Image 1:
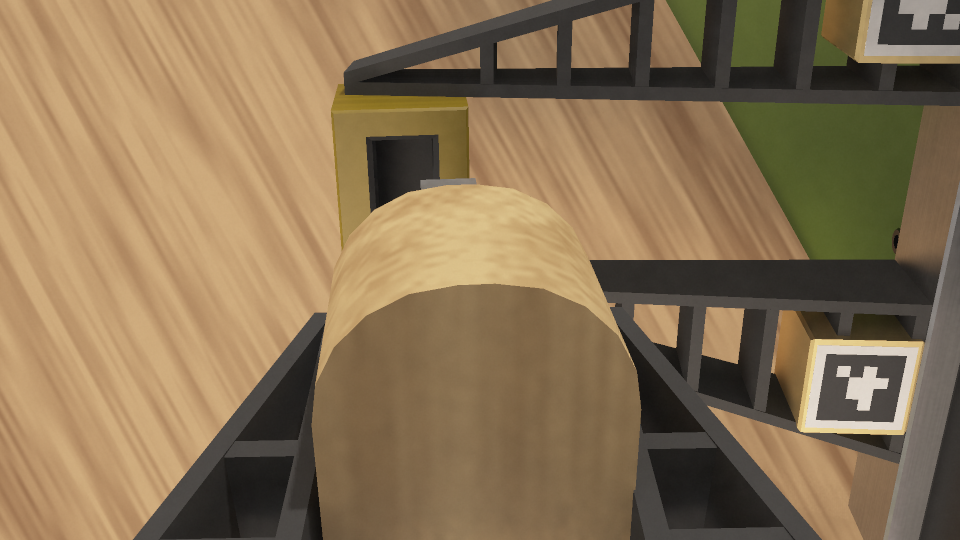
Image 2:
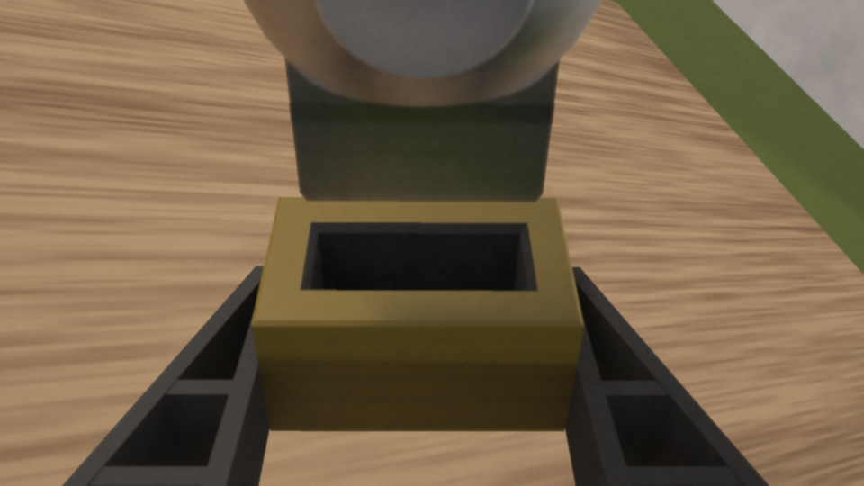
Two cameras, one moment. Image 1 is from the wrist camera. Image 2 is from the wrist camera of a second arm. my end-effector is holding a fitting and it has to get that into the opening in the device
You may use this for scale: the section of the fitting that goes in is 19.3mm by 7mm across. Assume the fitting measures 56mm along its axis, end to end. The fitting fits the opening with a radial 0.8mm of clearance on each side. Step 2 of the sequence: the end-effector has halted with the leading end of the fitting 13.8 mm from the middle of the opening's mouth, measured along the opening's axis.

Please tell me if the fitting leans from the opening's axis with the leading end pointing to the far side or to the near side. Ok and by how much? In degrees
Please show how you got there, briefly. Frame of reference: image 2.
If it were straight, the fitting would be seen about 54° from end-on
It's seen about 54° from end-on
Its rear end leans 54 - 54 = 0°
=> 0 degrees

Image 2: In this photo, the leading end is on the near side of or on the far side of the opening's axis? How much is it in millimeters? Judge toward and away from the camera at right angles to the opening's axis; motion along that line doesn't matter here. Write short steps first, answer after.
Image 2: leading end at [421, 176], opening at [419, 255]
Image 1: leading end at [449, 246], opening at [405, 210]
Let g be the gap along the axis, d the offset away from image 2's camera, and s the offset to the right in image 2
s ≈ 0.2 mm
In image 2 it looks 6.5 mm out along the axis: 0.75 g + 0.66 d = 6.5
In image 1 it looks 5.8 mm across the axis (right is positive): -1.0 d - 0.04 s = 5.8
Solving: g = 13.8 mm, d = -5.8 mm
=> Near side, 5.8 mm

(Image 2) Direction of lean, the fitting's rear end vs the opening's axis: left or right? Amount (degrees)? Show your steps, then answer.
Leading end at [421, 176]
10 mm back along its center line: [422, 70]
If it were straight, that would be at [422, 70]
The difference has a component of 0.0 px left
At about 13.22 px/mm, that's 0.0 / 13.22 = 0.0 mm
Its rear end leans asin(0.0 / 10) = 0° that way
=> 0 degrees
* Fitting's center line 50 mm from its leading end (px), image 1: [474, 483]
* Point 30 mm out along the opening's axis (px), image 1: [405, 304]
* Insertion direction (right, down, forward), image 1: [-0.07, -0.41, 0.91]
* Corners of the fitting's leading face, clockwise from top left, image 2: [314, 153], [527, 154], [535, 201], [306, 200]
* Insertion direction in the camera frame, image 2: [-0.01, 0.76, 0.65]
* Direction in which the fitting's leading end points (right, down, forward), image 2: [-0.01, 0.76, 0.65]
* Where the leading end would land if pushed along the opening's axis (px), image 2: [420, 295]
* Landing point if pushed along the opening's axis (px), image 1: [445, 208]
